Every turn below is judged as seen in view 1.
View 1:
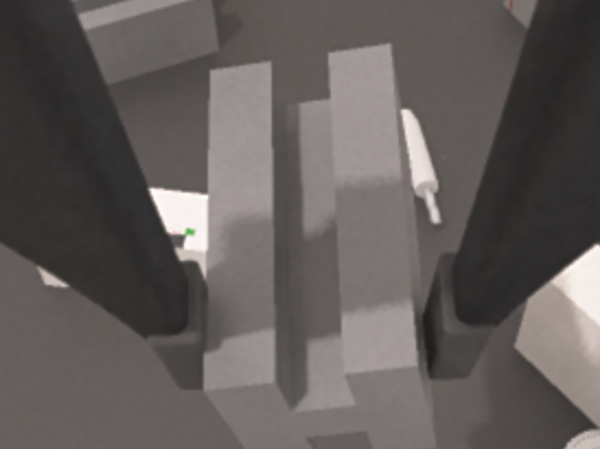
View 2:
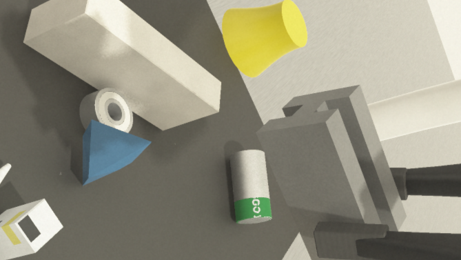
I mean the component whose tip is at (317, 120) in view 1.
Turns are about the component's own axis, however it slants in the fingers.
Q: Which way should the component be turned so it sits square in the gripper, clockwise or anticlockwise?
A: Clockwise
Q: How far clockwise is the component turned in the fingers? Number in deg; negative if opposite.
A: -10
